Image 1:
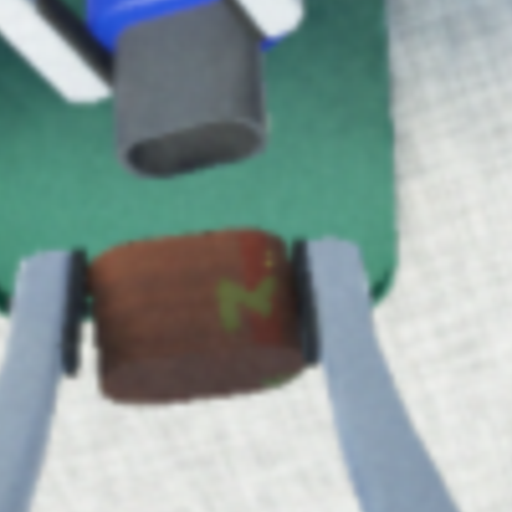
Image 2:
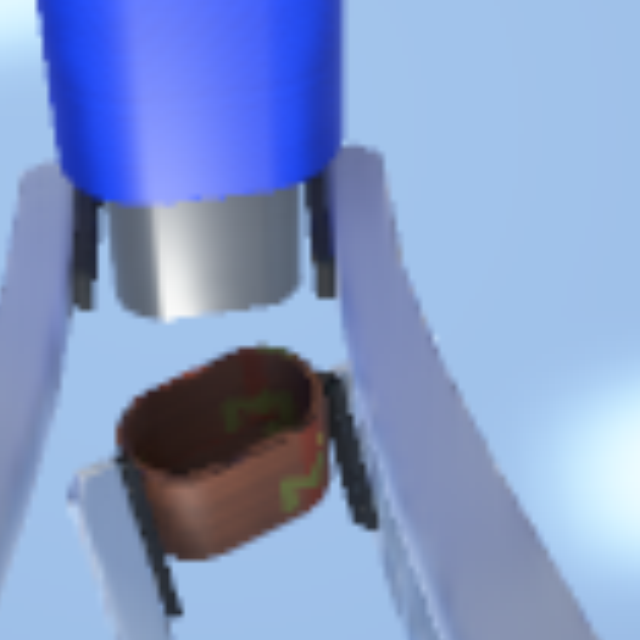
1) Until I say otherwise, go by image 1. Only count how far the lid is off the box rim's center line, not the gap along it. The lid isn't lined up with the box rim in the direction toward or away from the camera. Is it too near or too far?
Too near
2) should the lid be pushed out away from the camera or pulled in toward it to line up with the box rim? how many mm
pushed out away from the camera, 2.8 mm
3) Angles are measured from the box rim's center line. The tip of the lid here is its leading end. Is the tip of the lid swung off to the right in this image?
No.
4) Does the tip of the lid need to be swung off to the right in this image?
Yes.
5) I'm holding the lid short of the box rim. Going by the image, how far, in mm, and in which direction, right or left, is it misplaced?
1.0 mm, left
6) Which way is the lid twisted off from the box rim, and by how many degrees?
Clockwise, 20°
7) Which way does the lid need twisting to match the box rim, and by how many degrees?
Counterclockwise, 20°
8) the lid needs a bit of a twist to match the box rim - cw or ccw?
ccw
